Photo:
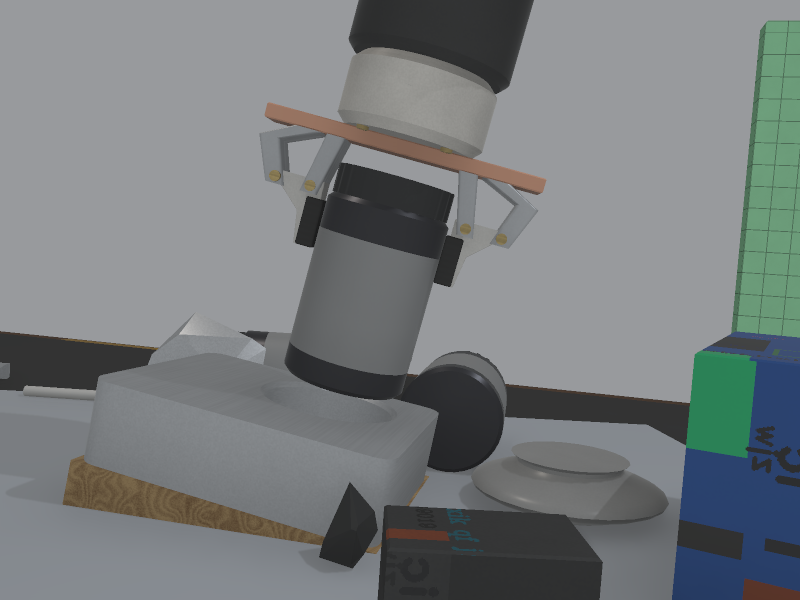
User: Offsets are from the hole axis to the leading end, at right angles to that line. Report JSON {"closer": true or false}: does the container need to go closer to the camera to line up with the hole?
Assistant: {"closer": false}

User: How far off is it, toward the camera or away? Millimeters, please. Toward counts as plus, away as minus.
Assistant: +3.4 mm

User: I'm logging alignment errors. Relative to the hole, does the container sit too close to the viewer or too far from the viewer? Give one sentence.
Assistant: It sits too close to the viewer.

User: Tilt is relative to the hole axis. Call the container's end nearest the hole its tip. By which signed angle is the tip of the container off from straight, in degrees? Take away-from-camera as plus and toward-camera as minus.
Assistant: +1.9°

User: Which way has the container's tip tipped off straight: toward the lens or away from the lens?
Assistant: Away from the lens, by 1.9°.

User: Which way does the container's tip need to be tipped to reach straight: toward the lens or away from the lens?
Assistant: Toward the lens, by 1.9°.

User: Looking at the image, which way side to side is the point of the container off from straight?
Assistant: Left

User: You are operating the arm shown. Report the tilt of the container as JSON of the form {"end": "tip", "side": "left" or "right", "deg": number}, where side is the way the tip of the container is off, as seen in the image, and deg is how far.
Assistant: {"end": "tip", "side": "left", "deg": 3.4}

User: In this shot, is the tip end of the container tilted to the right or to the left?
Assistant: It's tilted to the left.

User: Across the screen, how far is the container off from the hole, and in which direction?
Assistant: 3.6 mm to the right

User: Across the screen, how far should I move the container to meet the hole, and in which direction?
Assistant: 3.6 mm to the left
